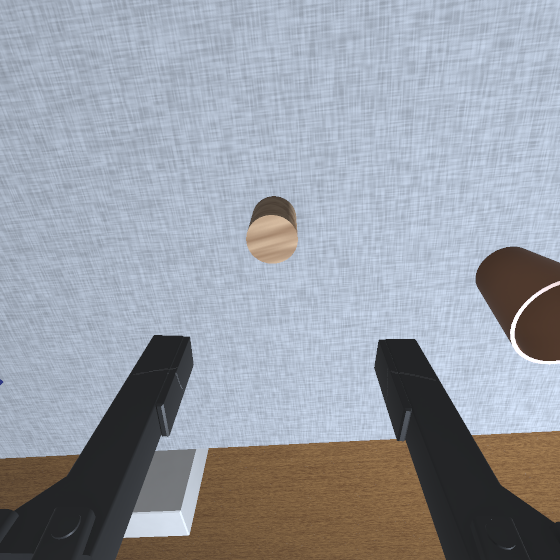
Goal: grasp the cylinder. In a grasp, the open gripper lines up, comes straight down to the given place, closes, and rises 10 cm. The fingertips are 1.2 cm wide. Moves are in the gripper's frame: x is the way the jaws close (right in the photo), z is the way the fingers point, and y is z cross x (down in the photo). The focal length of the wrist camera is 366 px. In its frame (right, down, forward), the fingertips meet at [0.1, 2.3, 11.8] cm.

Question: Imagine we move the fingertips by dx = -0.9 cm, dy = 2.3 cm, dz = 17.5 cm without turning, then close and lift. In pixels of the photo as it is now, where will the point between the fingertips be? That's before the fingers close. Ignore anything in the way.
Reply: [274, 232]

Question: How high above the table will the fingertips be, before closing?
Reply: 3.2 cm

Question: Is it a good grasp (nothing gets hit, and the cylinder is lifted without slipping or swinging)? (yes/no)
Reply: yes

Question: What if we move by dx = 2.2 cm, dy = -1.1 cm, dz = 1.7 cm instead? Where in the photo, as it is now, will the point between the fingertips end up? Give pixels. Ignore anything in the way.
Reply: [348, 297]

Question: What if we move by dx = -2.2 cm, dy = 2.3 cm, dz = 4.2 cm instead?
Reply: [235, 333]

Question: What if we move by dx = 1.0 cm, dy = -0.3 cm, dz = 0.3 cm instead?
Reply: [314, 339]
